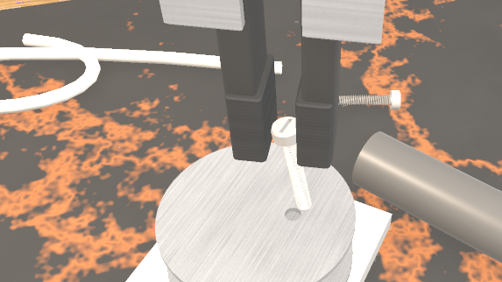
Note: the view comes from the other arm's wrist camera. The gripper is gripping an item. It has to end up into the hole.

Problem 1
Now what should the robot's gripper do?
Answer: Swing the item's rear end 8.3 degrees right and 4.3 degrees toward the camera, pivoting on its tip. Move the item 4.1 mm left and 1.6 mm toward the camera. Then guide it straight in.
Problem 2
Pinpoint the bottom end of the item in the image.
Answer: (304, 205)
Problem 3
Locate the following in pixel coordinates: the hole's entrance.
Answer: (292, 214)
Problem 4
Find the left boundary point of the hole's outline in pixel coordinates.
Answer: (284, 214)
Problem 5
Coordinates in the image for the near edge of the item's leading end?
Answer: (304, 210)
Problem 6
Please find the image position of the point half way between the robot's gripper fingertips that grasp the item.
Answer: (286, 140)
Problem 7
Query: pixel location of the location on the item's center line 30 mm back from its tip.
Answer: (289, 141)
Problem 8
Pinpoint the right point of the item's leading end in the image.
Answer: (311, 204)
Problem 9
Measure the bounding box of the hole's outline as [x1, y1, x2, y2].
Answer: [284, 207, 300, 220]
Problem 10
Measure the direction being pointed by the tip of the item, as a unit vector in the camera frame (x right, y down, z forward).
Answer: [0.09, 0.73, 0.68]
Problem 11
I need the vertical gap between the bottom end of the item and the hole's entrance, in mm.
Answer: 2.5 mm
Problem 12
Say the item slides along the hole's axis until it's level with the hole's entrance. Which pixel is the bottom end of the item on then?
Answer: (304, 210)
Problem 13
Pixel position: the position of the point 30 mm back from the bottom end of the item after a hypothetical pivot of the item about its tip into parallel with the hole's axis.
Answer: (303, 145)
